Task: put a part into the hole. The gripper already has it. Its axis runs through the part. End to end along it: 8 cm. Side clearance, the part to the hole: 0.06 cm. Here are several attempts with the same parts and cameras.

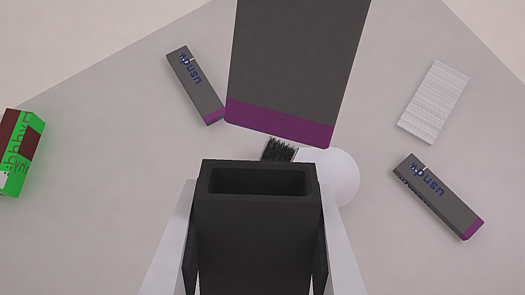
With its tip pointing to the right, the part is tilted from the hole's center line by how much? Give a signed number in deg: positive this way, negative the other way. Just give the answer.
-7

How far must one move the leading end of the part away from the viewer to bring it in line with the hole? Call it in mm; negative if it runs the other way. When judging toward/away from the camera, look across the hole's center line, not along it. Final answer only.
3.7

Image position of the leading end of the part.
[279, 126]

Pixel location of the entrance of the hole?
[258, 178]

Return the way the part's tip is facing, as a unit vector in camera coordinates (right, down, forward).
[-0.15, 0.81, 0.56]

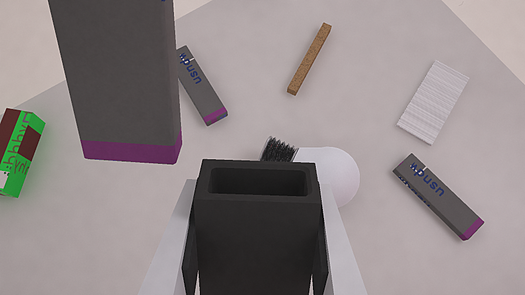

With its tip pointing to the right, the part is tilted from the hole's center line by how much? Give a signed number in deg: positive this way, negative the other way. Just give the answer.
-1

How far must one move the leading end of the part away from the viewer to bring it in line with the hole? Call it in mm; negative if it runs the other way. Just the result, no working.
-11.5

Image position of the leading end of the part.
[135, 152]

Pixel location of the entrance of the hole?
[258, 178]

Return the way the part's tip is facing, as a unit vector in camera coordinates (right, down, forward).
[-0.06, 0.81, 0.58]

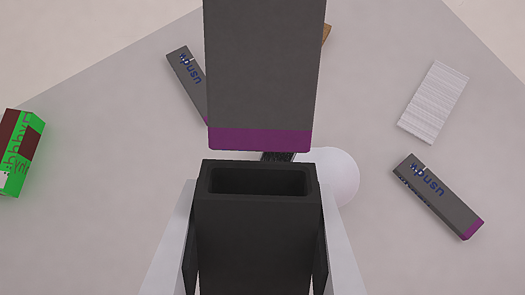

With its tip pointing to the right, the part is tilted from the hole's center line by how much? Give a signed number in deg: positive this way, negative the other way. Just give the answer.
0

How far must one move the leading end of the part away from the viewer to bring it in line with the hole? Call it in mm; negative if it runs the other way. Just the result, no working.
0.0

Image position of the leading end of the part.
[259, 142]

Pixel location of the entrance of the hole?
[258, 178]

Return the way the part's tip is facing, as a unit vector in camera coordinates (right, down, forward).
[-0.03, 0.84, 0.54]

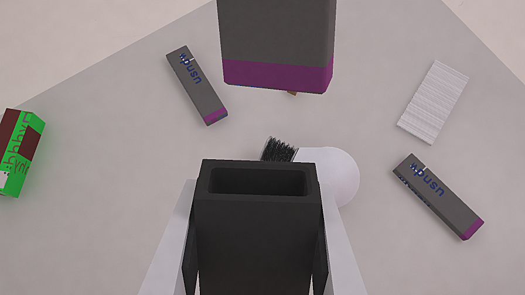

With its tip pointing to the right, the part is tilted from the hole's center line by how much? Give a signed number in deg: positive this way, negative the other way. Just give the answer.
4

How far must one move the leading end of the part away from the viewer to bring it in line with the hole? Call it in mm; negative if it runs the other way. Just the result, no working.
-3.7

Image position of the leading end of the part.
[278, 81]

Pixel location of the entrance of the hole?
[258, 178]

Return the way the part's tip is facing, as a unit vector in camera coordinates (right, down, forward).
[0.04, 0.84, 0.54]

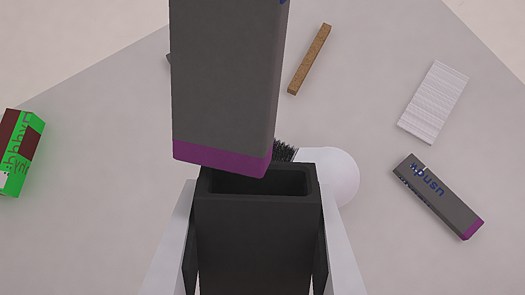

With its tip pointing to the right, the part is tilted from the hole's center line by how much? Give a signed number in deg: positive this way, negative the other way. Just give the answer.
-3

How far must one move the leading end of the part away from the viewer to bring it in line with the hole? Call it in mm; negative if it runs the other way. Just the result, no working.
-3.0

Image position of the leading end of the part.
[222, 160]

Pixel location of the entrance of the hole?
[258, 178]

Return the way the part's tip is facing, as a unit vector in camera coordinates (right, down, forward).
[-0.09, 0.85, 0.53]
